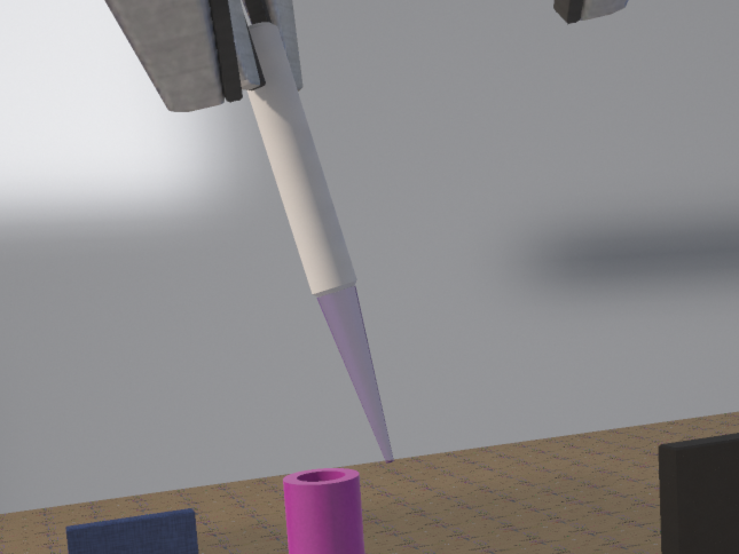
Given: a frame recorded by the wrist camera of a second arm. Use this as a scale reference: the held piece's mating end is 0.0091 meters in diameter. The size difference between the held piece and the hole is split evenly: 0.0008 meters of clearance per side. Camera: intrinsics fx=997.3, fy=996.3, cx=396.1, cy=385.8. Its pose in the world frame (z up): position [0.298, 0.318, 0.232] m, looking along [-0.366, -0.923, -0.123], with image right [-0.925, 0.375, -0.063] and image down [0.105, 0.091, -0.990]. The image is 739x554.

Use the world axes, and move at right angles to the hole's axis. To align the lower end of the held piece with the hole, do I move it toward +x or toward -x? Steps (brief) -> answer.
Move to the right ≈ -15.5 mm, along [-0.95, 0.32, 0.00]
Move away from the viewer ≈ -8.5 mm, along [-0.32, -0.95, 0.00]
x: -15.5 × -0.95 + -8.5 × -0.32 = 17.4 mm
Final answer: +x
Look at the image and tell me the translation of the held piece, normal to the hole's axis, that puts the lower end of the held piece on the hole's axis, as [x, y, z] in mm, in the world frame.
[17.4, 3.0, 0.0]
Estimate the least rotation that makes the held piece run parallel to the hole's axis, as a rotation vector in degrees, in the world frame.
[-5, -13, 0]
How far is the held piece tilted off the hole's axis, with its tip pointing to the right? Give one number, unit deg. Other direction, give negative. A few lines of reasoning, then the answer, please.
Tip at (390, 461)
50 mm back along its center line: (323, 250)
If it were straight, that would be at (375, 240)
The difference has a component of 53.1 px to the left
At about 4.51 px/mm, that's 53.1 / 4.51 = 11.8 mm
Its tail end leans asin(11.8 / 50) = 14° that way, so its tip points to the right
Final answer: +14
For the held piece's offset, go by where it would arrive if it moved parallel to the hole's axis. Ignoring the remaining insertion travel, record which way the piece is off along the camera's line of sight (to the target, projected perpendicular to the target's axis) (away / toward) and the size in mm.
Away, 8.5 mm
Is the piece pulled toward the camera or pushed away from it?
pushed
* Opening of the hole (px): (321, 476)
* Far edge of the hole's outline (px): (321, 471)
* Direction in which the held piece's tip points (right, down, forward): [0.30, 0.95, 0.11]
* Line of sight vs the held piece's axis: 79°
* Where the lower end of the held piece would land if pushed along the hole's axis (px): (390, 463)
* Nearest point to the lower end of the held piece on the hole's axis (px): (321, 474)
